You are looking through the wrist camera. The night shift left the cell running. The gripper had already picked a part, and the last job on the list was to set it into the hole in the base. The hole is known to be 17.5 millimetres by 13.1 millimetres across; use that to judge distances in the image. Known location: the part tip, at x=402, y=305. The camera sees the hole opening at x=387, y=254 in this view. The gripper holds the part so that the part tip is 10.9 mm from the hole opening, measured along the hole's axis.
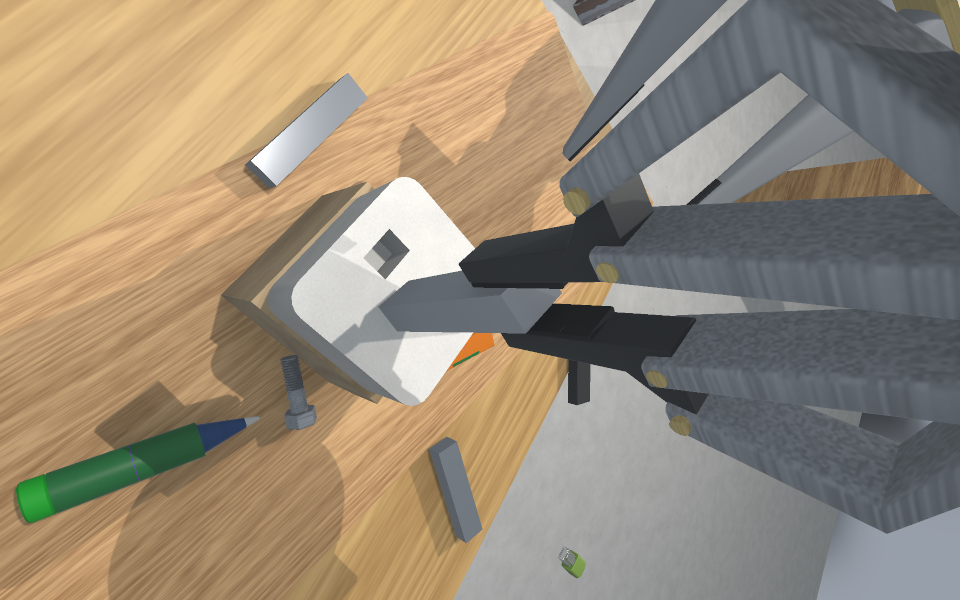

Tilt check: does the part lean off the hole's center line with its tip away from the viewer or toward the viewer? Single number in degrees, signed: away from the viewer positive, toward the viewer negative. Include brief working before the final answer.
If it were straight, the part would be seen about 26° from end-on
It's seen about 25° from end-on
Its rear end leans 26 - 25 = 1° toward the viewer, so its tip points away from the viewer
Answer: 1
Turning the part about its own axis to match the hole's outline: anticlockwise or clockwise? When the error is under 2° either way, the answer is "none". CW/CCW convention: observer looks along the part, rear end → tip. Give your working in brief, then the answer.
Across its tip, its midline runs from x=393, y=293 to x=412, y=317
Matched to the hole, that would run from x=391, y=295 to x=413, y=316
So it's rolled about 10° clockwise
Answer: anticlockwise
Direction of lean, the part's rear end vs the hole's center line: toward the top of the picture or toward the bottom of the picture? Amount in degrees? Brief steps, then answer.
Tip at x=402, y=305
50 mm back along its center line: x=469, y=299
If it were straight, that would be at x=473, y=306
The difference has a component of 7.1 px toward the top of the picture
At about 3.11 px/mm, that's 7.1 / 3.11 = 2.3 mm
Its rear end leans asin(2.3 / 50) = 3° that way, so its tip points toward the bottom of the picture
Answer: 3° up
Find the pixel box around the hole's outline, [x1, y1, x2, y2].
[363, 228, 409, 279]
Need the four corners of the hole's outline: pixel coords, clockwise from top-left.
x=389, y=228, x=409, y=250, x=385, y=279, x=363, y=257
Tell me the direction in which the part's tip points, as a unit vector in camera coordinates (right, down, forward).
[-0.56, 0.04, 0.83]
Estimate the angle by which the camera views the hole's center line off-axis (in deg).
25
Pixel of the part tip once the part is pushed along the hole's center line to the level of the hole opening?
x=391, y=305
